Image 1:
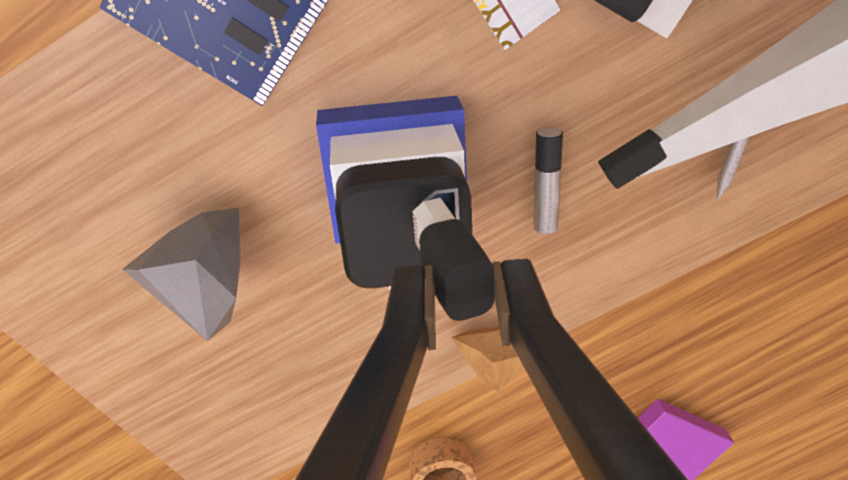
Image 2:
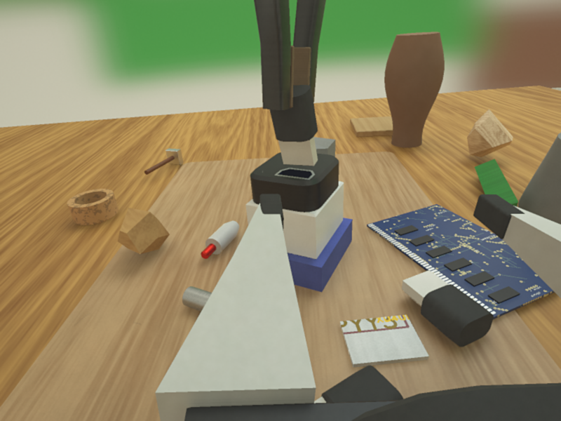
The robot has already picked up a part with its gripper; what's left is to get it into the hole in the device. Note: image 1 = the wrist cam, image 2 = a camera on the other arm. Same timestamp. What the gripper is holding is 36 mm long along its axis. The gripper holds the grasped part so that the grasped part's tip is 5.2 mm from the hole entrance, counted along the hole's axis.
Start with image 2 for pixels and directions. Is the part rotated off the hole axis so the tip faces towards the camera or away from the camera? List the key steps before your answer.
Tip at (301, 160)
20 mm back along its center line: (295, 124)
If it were straight, that would be at (300, 121)
The difference has a component of 1.7 px towards the camera
At about 0.52 px/mm, that's 1.7 / 0.52 = 3.3 mm
Its back end leans asin(3.3 / 20) = 9° that way, so its tip points away from the camera
=> Away
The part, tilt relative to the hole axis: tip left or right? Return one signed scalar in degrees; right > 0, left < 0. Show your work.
Tip at (301, 160)
20 mm back along its center line: (295, 124)
If it were straight, that would be at (300, 121)
The difference has a component of 5.5 px left
At about 2.07 px/mm, that's 5.5 / 2.07 = 2.7 mm
Its back end leans asin(2.7 / 20) = 8° that way, so its tip points right
=> 8
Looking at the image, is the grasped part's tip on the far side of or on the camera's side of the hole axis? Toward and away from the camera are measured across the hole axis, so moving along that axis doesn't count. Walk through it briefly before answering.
Image 2: tip at (301, 160), hole at (296, 173)
Image 1: tip at (427, 223), hole at (441, 217)
Let g be the gap along the axis, d the offset away from image 2's camera, and s the offset to the right in image 2
s ≈ 3.1 mm
In image 2 it looks 6.3 mm out along the axis: 0.93 g + 0.37 d = 6.3
In image 1 it looks -4.6 mm across the axis (right is positive): -0.97 d - 0.25 s = -4.6
Solving: g = 5.2 mm, d = 3.9 mm
=> Far side
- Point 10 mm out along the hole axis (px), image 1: (445, 232)
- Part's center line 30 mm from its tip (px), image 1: (462, 278)
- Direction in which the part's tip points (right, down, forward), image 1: [-0.31, -0.52, 0.80]
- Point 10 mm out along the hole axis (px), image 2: (295, 154)
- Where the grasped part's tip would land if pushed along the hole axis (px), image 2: (302, 170)
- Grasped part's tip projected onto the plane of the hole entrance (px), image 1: (425, 215)
